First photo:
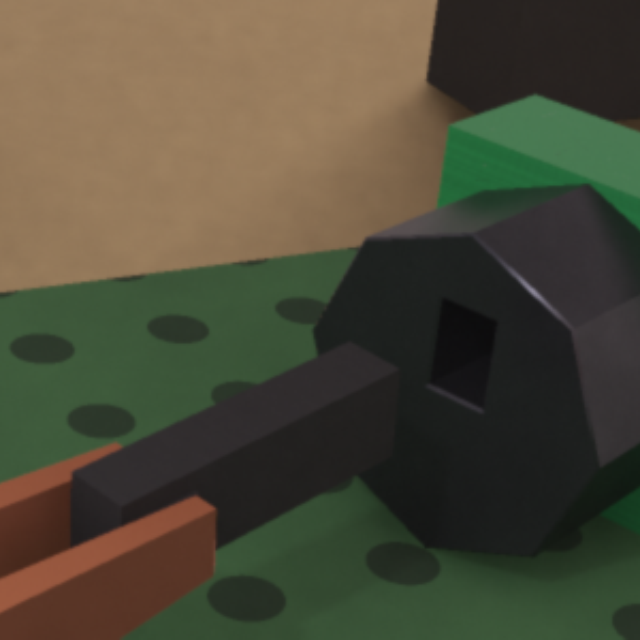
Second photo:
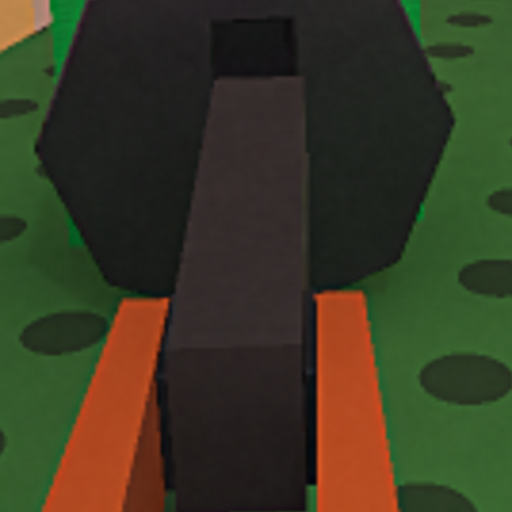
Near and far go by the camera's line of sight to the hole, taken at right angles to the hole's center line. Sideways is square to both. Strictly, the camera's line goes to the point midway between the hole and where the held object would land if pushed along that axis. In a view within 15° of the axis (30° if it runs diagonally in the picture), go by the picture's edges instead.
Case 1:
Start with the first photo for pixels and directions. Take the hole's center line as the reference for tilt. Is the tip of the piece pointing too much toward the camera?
Yes

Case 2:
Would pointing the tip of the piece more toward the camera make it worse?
Yes
